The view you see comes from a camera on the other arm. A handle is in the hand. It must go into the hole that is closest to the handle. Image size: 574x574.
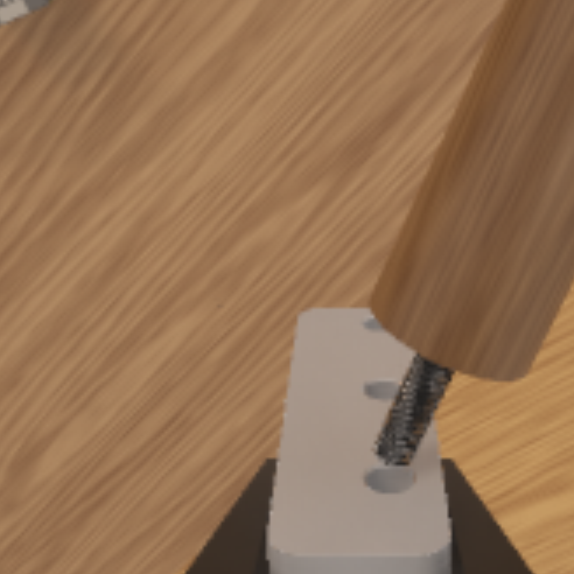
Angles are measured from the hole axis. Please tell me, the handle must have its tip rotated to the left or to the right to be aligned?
To the right.
